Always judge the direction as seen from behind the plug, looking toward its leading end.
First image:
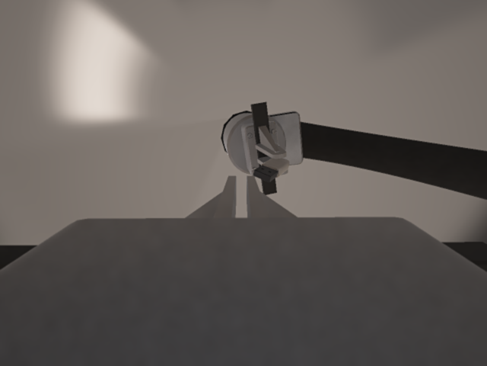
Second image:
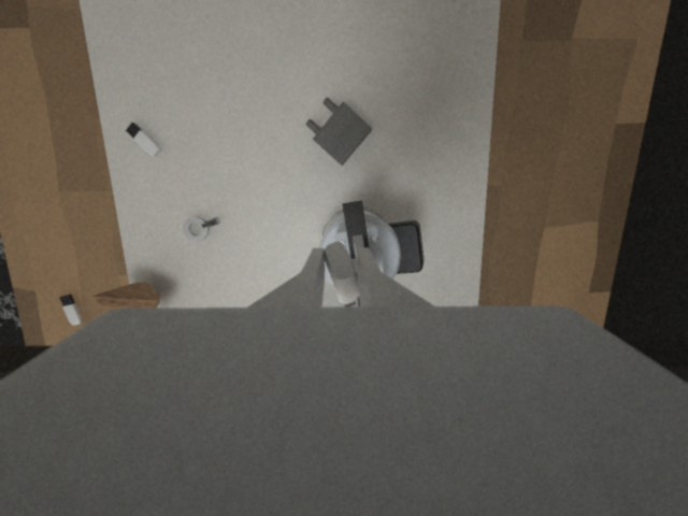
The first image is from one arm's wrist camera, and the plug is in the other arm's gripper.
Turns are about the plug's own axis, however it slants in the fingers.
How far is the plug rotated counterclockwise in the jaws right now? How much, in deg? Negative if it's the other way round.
20
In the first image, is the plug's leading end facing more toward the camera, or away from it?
Toward
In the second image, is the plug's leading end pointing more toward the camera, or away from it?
Away
